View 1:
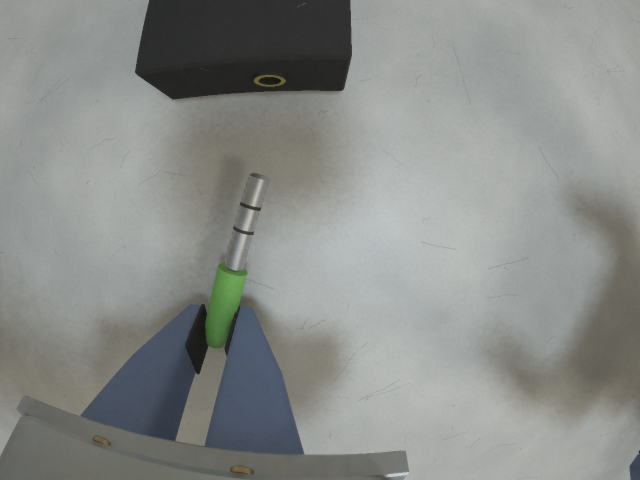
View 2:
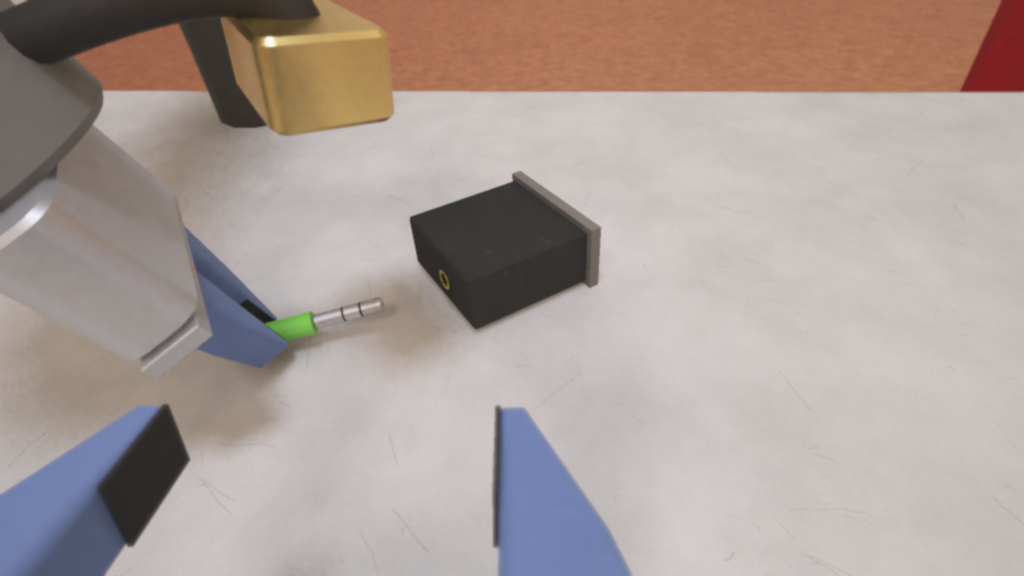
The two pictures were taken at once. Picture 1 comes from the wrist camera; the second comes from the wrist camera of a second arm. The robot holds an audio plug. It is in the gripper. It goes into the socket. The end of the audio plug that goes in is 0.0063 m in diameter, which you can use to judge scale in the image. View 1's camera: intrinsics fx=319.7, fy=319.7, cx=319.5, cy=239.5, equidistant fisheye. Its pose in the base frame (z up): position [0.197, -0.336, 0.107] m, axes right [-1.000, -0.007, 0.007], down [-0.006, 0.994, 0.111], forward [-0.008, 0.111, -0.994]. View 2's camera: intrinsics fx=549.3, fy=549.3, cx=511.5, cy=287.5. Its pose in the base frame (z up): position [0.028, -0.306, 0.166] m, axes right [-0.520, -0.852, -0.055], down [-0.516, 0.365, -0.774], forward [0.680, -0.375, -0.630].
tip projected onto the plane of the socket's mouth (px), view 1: x=262, y=82
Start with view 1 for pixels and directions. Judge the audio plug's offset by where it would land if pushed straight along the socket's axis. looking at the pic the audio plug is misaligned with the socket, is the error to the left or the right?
to the left
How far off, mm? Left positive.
2 mm
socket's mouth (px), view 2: x=444, y=279
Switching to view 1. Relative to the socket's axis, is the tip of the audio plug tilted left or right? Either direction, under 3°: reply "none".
right
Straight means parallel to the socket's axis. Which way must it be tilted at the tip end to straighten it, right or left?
left
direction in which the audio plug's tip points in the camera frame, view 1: [0.32, -0.93, -0.20]
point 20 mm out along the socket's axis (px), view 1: x=267, y=145
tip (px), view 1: x=260, y=174
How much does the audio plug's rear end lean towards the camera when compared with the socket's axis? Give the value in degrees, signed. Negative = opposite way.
-9
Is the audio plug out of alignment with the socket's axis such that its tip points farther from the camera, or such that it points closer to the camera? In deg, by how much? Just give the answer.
closer, 9°
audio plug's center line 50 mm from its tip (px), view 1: x=219, y=323
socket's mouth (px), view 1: x=269, y=80
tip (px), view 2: x=383, y=303
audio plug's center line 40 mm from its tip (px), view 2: x=290, y=328
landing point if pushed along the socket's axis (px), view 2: x=442, y=279
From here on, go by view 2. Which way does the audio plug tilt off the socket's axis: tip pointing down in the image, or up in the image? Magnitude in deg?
down, 7°
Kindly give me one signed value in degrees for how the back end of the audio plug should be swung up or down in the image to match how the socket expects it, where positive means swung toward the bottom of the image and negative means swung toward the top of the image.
+7°
